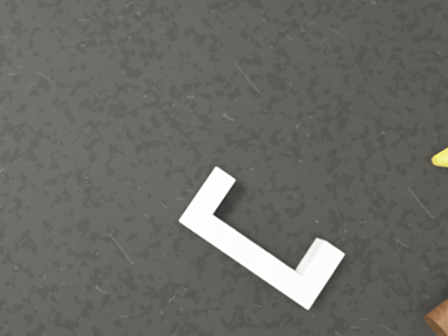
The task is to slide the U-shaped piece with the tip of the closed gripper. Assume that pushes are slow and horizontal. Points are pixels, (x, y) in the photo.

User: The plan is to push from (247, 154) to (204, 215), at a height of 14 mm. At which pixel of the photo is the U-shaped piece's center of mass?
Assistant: (254, 243)

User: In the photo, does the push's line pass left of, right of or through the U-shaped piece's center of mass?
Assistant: Left of it

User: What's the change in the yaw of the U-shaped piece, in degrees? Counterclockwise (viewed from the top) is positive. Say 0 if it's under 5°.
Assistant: 26
